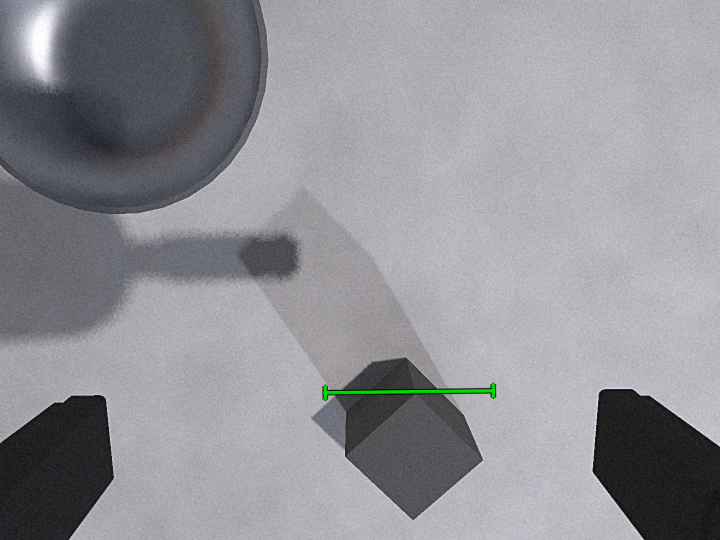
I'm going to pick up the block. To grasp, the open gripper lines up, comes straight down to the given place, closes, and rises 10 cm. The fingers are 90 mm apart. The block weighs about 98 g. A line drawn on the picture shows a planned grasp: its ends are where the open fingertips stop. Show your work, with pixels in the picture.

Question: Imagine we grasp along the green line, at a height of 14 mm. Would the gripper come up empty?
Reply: Open fingertips: (325, 392) and (493, 390)
Way in: clear.
The fingers overlap it by 34 mm from their tips.
They meet a corner or a slope.
That's too steep for friction to hold.
Answer: Yes.
